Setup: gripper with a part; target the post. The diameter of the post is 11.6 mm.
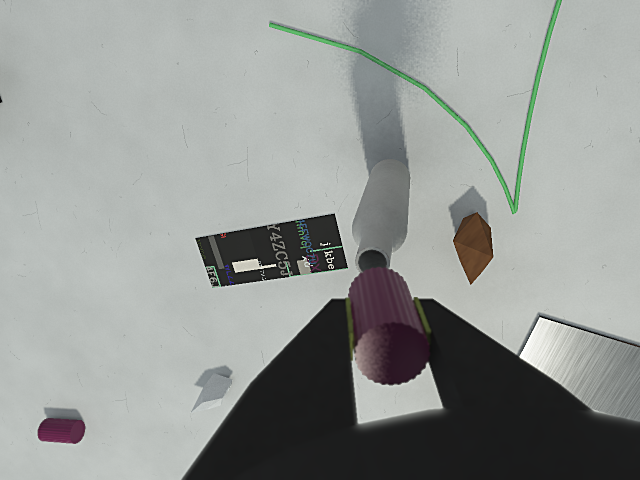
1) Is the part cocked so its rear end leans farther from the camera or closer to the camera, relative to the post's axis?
Closer
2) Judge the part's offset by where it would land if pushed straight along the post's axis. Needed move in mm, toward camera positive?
-2 mm
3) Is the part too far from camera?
No
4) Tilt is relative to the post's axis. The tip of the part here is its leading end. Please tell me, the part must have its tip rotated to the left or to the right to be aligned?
To the right.
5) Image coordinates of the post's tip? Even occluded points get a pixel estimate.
(372,262)
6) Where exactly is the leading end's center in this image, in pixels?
(378,294)
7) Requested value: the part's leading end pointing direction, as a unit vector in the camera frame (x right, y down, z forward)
[0.02, -0.36, 0.93]
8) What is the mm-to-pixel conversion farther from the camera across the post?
2.7
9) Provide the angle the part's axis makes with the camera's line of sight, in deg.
29°
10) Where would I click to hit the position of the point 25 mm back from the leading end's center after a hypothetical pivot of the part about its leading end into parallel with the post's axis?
(370,344)
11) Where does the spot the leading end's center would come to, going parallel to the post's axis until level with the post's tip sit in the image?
(383,259)
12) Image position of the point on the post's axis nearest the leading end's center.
(365,297)
